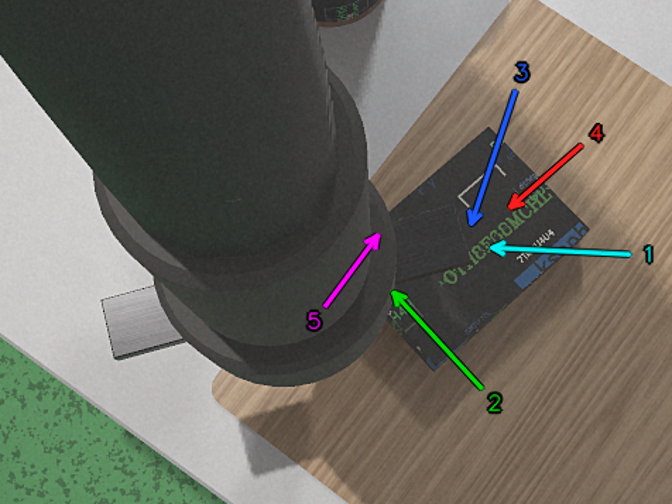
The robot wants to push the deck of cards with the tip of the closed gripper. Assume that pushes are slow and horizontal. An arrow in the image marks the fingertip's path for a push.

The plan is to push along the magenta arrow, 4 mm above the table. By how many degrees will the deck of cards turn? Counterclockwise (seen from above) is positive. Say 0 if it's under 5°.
-26

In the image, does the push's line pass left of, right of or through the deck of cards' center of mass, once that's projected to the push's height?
Left of it

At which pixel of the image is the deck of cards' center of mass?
[461, 248]

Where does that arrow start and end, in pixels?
From [325, 305] to [377, 235]
